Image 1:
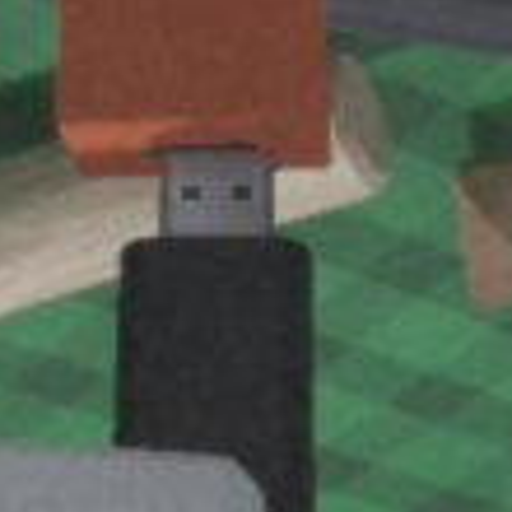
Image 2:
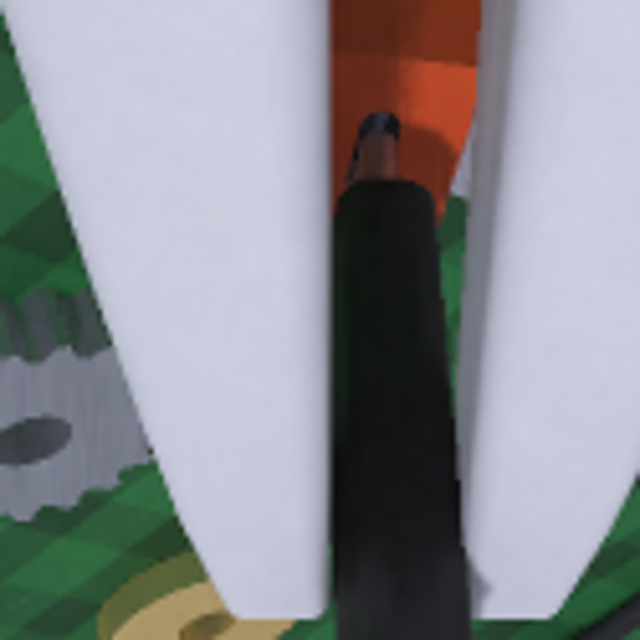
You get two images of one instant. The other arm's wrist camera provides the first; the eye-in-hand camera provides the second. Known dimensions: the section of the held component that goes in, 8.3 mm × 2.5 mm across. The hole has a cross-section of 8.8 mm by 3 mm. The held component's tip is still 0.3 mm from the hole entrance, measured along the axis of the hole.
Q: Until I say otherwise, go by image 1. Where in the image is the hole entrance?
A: (199, 150)
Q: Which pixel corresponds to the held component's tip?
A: (217, 153)
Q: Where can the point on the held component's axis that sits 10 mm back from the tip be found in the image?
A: (215, 291)
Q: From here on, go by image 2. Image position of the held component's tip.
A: (371, 168)
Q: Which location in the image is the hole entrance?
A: (373, 153)
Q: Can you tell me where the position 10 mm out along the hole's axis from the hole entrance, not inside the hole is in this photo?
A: (374, 258)
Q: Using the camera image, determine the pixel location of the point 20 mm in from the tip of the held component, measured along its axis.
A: (385, 379)
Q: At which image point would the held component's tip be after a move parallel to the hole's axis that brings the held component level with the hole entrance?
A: (371, 165)
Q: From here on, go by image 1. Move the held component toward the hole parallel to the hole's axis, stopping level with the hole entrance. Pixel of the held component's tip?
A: (217, 149)
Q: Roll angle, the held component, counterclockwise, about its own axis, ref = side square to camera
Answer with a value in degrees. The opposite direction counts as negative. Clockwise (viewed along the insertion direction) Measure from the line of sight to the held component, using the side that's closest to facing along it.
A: 4
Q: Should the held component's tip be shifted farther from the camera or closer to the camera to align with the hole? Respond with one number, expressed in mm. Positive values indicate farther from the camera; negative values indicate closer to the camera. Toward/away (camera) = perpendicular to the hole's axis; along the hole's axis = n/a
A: 0.1
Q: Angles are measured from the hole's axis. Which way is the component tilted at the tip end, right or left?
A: Right
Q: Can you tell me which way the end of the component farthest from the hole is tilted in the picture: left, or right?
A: Left
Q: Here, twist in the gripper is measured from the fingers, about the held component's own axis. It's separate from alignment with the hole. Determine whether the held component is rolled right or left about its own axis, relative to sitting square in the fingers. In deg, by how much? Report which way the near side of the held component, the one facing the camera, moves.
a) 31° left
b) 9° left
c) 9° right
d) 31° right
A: c
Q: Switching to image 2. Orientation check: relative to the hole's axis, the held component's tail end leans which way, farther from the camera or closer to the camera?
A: closer
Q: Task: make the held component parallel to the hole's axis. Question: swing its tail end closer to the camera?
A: no
